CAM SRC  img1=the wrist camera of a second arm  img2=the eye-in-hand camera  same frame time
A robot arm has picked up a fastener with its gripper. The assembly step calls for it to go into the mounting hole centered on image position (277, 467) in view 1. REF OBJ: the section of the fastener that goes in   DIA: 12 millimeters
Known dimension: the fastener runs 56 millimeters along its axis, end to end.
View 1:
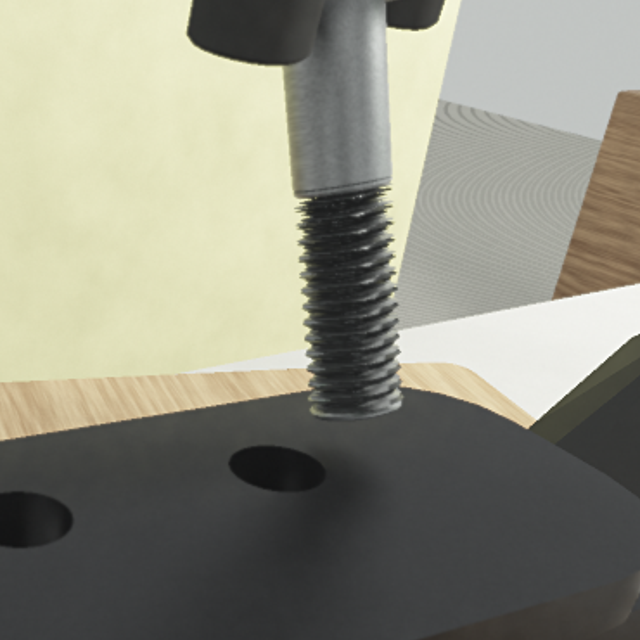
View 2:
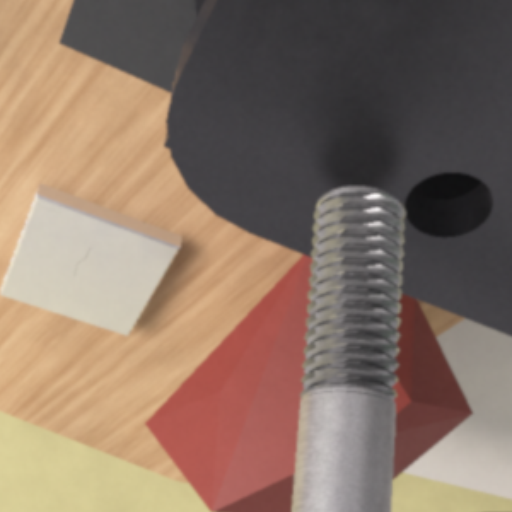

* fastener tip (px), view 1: (355, 409)
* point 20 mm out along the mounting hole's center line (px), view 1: (304, 312)
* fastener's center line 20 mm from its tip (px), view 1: (345, 248)
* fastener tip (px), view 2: (360, 207)
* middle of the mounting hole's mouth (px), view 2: (448, 206)
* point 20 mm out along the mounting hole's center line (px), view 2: (458, 317)
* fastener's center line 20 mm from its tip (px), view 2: (351, 349)
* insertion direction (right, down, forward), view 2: [0.01, -0.81, 0.59]
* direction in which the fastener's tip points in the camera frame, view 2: [0.06, -0.94, 0.32]
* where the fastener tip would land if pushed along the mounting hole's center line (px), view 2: (360, 181)
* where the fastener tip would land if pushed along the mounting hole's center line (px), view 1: (348, 444)

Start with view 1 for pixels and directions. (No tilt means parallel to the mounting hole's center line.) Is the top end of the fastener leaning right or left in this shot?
Left.

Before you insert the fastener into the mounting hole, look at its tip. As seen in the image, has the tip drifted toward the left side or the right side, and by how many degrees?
The right side, 15 degrees

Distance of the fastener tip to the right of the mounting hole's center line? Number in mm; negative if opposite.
+8.3

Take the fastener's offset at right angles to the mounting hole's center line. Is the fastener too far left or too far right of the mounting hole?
right

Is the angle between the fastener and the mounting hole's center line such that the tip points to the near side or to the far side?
near side

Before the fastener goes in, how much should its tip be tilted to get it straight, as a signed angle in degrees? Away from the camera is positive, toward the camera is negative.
+9°

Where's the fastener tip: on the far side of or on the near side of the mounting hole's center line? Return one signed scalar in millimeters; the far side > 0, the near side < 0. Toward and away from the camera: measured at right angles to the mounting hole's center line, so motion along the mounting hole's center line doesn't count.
+10.1

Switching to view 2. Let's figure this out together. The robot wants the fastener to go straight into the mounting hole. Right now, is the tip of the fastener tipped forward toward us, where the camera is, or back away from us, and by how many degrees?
Forward toward us, 17 degrees.
